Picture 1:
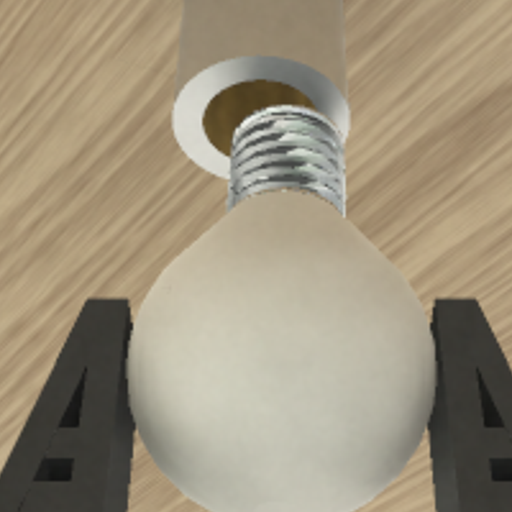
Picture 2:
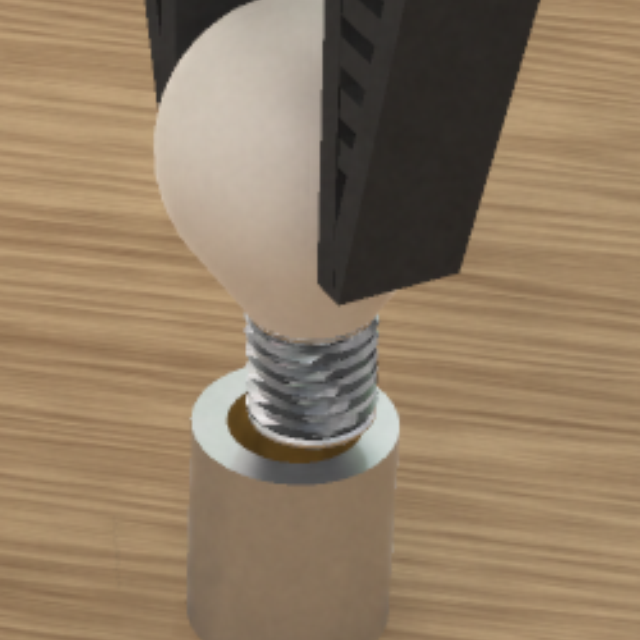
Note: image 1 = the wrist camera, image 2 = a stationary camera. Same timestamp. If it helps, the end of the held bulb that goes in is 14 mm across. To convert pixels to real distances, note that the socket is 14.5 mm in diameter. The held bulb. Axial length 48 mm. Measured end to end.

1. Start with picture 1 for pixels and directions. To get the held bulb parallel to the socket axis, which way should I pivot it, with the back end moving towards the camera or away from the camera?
towards
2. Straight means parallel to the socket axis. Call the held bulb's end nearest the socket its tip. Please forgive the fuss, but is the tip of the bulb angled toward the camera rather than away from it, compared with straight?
Yes
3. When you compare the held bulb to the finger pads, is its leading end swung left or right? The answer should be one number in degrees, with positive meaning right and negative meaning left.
1
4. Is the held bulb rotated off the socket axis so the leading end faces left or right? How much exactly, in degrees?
1° right
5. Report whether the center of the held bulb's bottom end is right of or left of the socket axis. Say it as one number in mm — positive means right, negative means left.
3.3
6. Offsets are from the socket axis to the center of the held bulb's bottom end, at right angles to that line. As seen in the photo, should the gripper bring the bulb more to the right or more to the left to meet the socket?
It should bring it more to the left.
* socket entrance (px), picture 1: (261, 123)
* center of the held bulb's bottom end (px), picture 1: (288, 142)
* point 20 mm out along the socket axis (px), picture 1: (258, 247)
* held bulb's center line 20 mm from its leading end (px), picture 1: (284, 273)
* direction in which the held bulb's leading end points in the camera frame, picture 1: [0.02, -0.76, 0.65]
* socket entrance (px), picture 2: (295, 421)
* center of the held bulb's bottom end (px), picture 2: (312, 412)
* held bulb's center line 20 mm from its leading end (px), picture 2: (311, 251)
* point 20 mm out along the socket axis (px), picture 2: (302, 262)
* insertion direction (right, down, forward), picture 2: [-0.03, 0.88, 0.48]
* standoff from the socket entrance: 3.3 mm
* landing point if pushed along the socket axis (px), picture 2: (310, 438)
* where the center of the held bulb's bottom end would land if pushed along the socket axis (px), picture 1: (288, 123)
